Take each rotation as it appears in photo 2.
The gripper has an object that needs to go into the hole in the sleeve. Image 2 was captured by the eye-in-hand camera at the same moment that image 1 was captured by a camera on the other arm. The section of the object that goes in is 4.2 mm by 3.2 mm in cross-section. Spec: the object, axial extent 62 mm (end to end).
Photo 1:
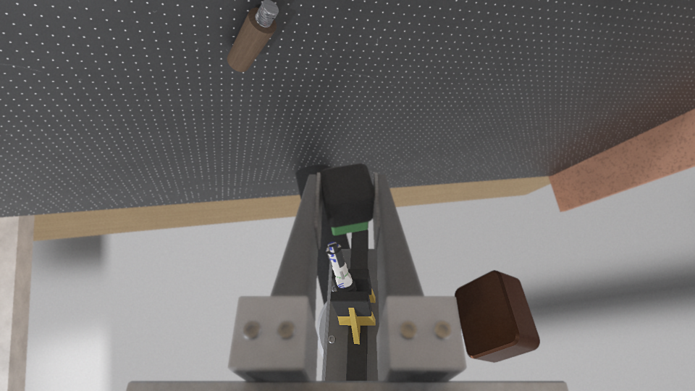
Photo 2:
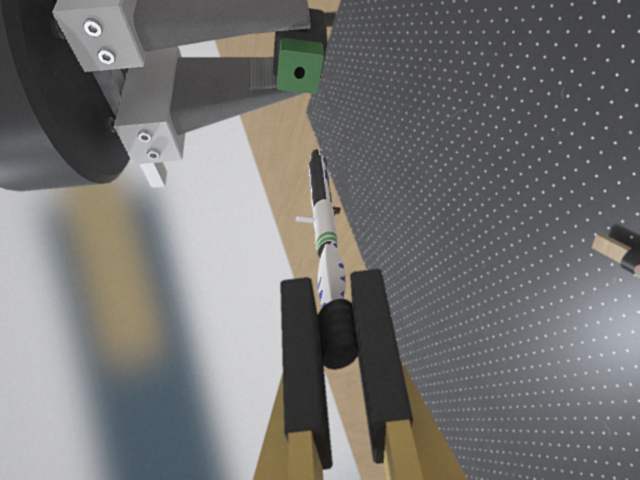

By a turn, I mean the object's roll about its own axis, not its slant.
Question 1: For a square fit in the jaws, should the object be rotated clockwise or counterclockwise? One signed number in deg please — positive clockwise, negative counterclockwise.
-19
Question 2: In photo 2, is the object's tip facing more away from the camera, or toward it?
away
